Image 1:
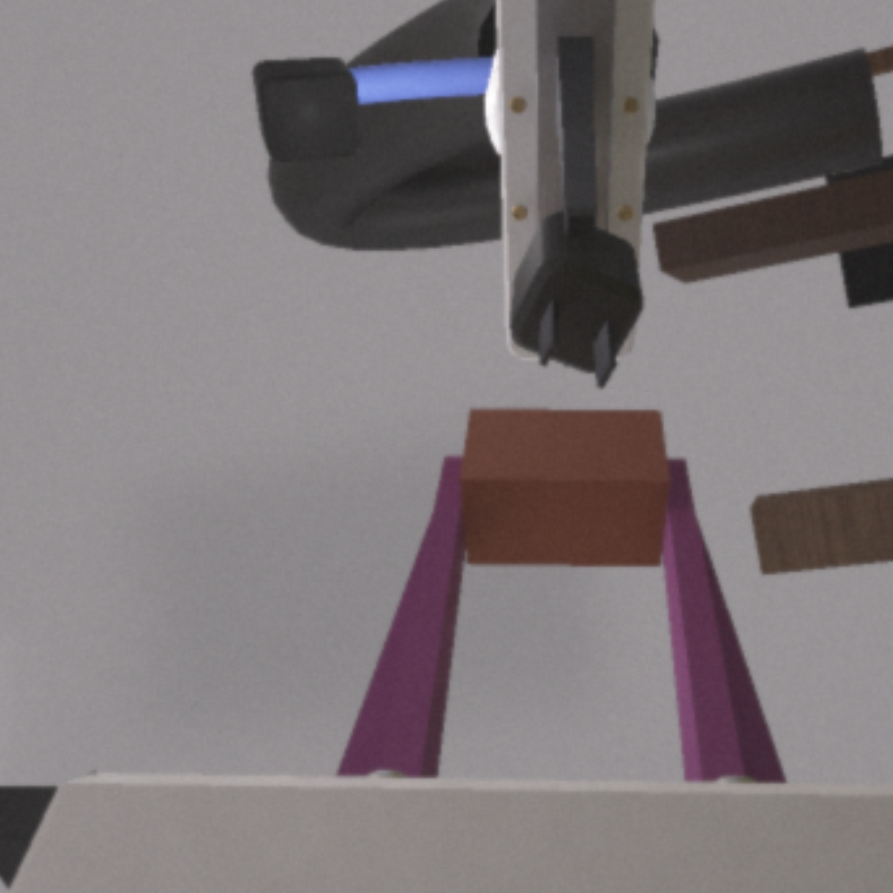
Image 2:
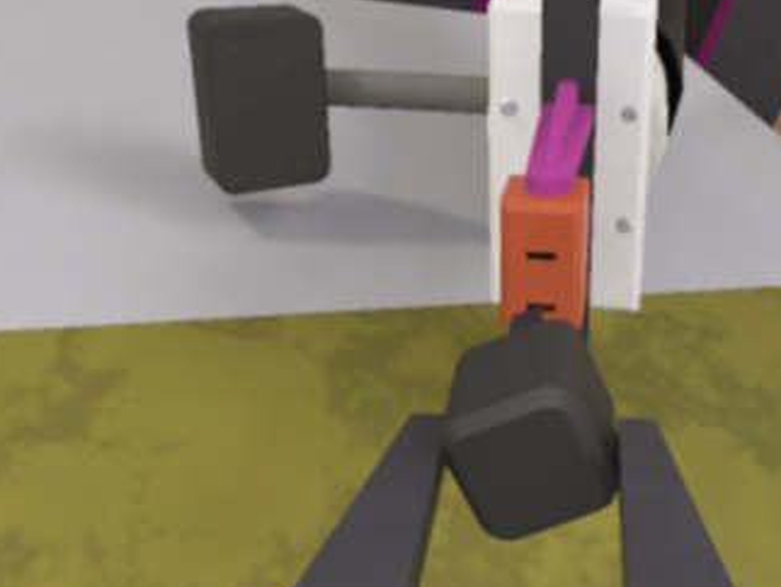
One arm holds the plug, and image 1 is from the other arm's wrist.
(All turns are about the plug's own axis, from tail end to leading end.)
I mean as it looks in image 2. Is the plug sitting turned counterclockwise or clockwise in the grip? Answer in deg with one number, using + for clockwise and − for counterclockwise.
-24

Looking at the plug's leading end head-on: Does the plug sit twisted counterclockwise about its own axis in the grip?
no

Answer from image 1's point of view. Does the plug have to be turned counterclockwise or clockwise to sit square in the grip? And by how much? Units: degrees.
24 deg counterclockwise

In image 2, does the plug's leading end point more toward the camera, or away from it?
away
